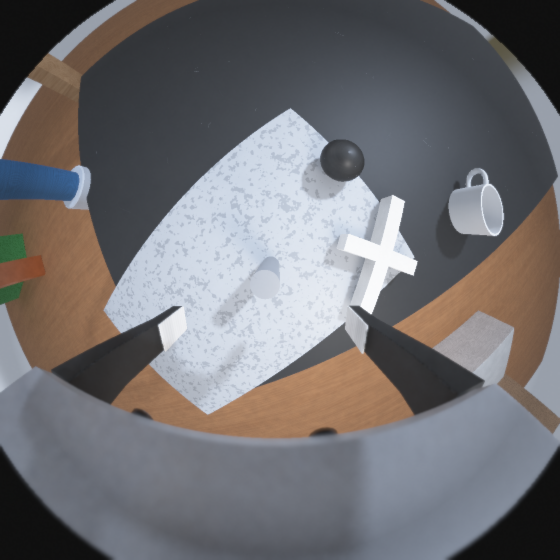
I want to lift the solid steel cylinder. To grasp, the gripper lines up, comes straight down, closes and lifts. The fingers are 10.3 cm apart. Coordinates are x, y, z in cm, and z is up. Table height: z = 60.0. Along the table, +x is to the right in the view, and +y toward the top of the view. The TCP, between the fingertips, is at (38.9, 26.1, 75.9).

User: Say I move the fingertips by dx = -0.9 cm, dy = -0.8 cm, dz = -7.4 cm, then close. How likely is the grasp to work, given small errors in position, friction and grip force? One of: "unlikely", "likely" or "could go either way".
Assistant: unlikely
